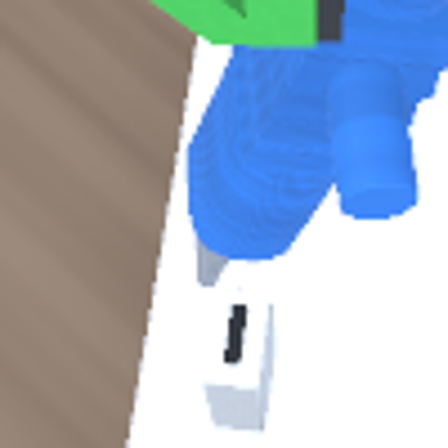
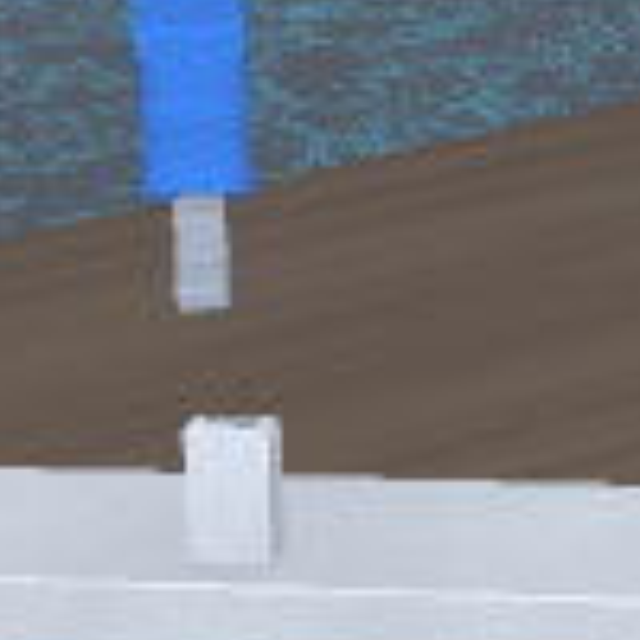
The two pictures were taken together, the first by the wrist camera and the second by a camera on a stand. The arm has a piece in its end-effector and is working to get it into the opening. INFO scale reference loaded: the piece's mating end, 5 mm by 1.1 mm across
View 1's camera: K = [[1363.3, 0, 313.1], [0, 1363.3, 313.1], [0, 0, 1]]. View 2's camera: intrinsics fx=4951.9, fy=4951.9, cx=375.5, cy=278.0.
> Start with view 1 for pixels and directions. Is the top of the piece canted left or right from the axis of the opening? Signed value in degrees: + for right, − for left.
19
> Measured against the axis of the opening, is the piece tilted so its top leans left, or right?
right
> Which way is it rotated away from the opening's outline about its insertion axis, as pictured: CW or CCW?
CCW
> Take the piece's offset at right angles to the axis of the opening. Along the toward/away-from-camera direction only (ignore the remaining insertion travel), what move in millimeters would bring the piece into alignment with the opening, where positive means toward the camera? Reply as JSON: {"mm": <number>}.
{"mm": 2.2}
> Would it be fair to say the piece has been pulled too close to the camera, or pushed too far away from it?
pushed
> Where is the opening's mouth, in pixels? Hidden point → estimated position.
[235, 334]
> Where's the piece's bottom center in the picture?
[203, 258]
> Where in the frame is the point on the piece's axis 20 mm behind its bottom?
[278, 128]
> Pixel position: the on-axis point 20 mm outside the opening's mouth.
[218, 238]
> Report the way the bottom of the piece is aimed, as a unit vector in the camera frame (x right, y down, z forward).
[-0.31, 0.38, 0.87]
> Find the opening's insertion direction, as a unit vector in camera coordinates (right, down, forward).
[0.01, 0.35, 0.94]
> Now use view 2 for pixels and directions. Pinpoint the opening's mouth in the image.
[231, 421]
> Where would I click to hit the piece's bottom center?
[203, 309]
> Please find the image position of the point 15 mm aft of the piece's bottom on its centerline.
[197, 158]
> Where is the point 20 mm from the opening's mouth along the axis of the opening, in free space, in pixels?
[221, 226]
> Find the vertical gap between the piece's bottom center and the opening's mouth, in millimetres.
12.0
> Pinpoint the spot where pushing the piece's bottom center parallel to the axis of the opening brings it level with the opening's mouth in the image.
[209, 426]
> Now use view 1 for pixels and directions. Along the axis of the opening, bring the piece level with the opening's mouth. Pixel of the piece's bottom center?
[214, 314]
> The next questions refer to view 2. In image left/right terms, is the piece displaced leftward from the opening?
Yes
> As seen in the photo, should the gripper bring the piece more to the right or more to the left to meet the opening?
It should bring it more to the right.
